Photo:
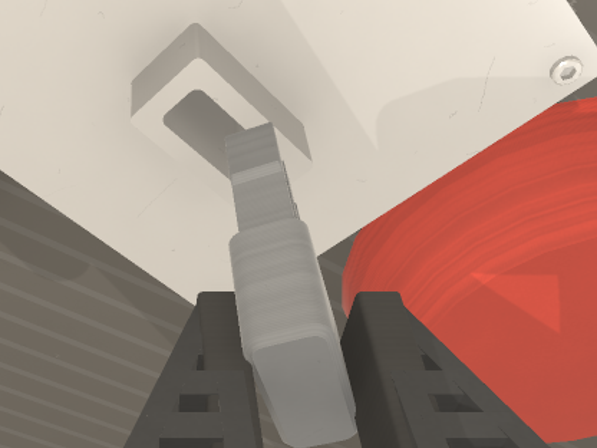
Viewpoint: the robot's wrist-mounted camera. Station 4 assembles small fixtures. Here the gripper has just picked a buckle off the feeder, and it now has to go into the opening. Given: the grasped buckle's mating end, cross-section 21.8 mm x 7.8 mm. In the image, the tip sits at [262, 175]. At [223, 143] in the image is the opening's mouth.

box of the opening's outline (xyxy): [158, 85, 286, 195]
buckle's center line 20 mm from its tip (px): [279, 259]
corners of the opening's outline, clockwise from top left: [158, 119], [197, 85], [286, 166], [247, 195]
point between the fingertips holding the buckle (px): [291, 320]
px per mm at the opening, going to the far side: 4.9
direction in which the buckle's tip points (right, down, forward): [0.00, -0.74, 0.67]
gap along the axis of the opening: 7 mm
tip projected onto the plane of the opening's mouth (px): [258, 151]
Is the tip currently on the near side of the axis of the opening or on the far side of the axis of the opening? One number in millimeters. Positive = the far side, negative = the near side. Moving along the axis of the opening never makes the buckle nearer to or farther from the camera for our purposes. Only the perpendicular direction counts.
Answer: +3
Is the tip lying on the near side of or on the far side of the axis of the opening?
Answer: far side
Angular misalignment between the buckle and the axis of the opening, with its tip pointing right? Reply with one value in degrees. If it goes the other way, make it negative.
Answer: -1
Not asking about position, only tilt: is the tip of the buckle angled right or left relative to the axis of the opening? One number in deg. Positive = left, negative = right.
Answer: +1
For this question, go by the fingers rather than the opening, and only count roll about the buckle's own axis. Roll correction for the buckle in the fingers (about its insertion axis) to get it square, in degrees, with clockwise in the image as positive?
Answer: 22°
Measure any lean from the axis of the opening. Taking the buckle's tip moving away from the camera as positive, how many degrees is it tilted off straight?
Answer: -2°
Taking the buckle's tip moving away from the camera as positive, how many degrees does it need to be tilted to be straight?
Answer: 2°
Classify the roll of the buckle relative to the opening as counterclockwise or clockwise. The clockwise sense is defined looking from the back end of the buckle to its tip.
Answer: clockwise
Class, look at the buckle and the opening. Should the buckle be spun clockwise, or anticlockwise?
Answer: anticlockwise
